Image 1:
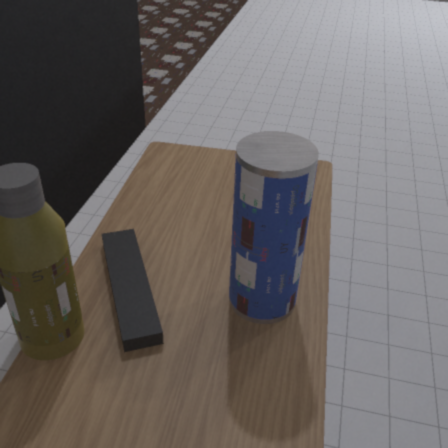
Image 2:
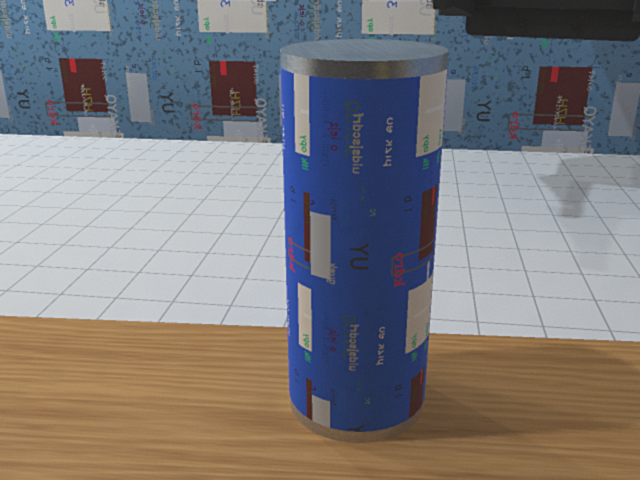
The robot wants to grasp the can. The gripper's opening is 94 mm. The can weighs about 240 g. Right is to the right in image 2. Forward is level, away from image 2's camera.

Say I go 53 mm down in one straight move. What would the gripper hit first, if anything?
Nothing
